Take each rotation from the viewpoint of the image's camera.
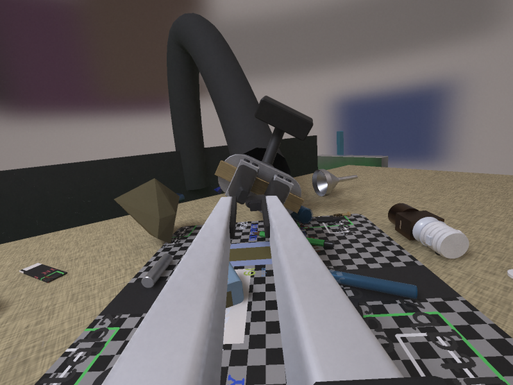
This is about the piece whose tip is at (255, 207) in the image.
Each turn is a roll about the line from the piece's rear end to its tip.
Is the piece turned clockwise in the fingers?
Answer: no
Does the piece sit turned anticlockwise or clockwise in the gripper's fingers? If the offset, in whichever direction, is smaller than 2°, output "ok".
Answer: anticlockwise
